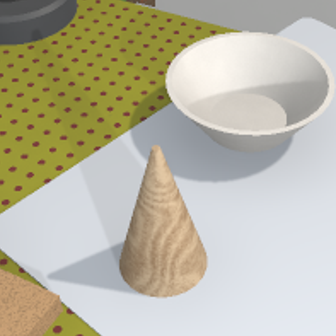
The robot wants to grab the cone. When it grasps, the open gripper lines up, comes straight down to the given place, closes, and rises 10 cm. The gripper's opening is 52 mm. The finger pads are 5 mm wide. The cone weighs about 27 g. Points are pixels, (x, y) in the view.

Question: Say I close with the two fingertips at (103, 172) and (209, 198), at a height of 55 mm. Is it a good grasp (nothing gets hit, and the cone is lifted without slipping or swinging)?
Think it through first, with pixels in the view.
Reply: Way in: clear.
The fingers overlap it by 23 mm from their tips.
Width at the pads: 15 mm
Once gripped, the pads press on it about 15° from head-on.
Weight: about 27 g
Center of mass: (161, 234), 0 mm horizontally from the middle of where it's gripped
The pads can hold that.
Answer: Yes
